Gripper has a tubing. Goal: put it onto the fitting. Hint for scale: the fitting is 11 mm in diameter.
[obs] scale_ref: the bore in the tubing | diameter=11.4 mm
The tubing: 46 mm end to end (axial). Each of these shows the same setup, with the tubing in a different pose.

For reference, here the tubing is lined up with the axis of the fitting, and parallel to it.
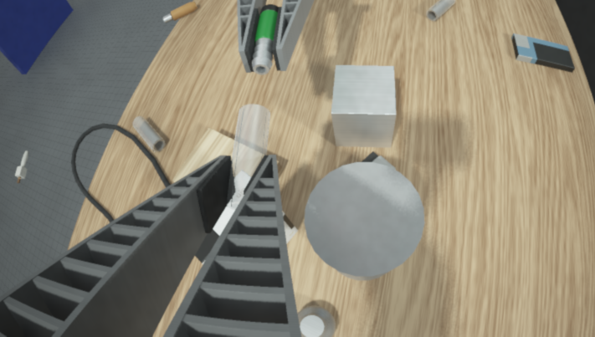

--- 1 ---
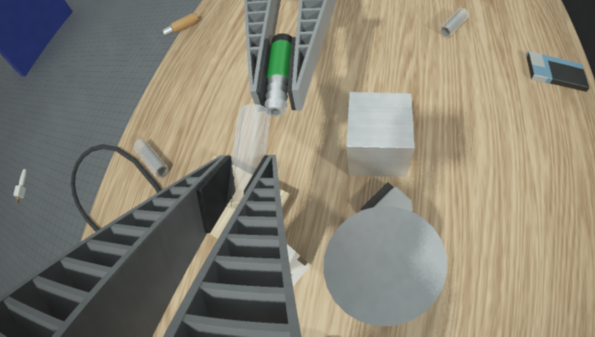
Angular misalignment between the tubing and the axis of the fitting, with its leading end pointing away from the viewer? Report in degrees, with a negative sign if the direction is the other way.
0

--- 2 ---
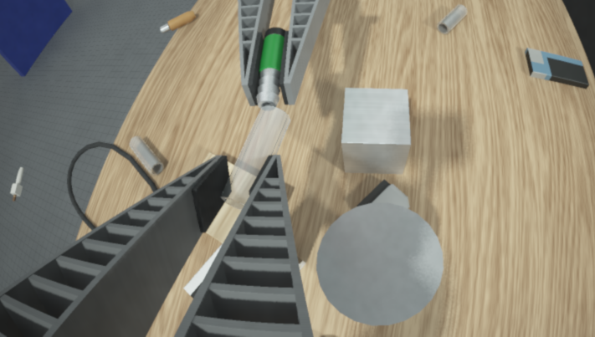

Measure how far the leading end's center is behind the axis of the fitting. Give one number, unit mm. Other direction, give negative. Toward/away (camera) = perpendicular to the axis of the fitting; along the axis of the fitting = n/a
3.9

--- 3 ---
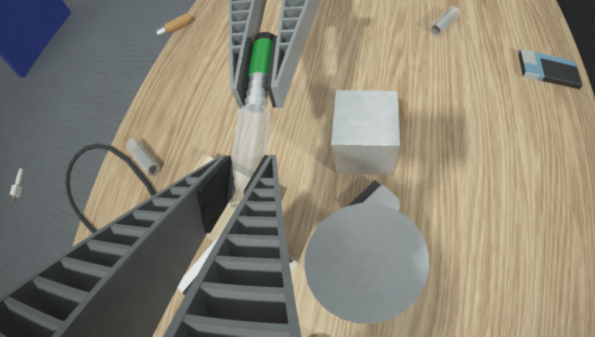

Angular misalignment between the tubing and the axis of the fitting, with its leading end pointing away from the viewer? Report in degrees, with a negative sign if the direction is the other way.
0

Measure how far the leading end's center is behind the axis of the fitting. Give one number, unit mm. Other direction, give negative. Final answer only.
0.0
